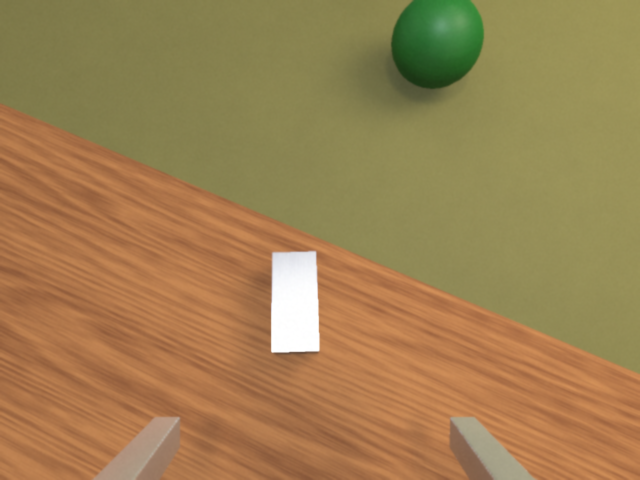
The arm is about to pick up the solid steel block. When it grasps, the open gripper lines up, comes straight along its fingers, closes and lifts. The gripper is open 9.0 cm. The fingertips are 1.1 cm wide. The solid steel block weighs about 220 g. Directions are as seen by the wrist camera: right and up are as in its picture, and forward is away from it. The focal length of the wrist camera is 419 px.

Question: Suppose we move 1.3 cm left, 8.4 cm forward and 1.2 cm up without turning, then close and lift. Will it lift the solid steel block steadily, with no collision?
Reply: Yes
